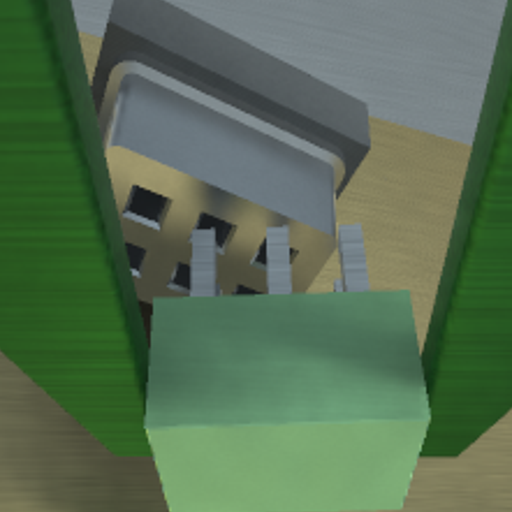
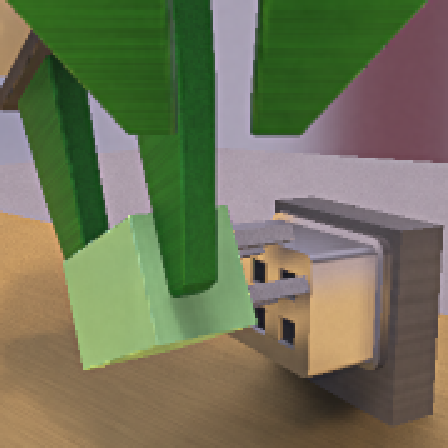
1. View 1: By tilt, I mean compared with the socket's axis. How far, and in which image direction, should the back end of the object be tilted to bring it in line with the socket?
3° to the left

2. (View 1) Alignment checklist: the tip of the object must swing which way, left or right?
right

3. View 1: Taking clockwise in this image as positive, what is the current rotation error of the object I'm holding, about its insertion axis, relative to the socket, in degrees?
-26°

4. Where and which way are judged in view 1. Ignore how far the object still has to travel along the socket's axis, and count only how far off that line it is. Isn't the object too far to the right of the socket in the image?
Yes

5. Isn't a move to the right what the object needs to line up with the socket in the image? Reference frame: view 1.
No

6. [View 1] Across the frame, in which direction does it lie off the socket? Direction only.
right

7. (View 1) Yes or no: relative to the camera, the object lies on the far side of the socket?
No

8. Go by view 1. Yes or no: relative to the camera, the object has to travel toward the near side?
No

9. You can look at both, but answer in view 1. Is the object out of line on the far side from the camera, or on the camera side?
On the camera side, 5.3 mm.
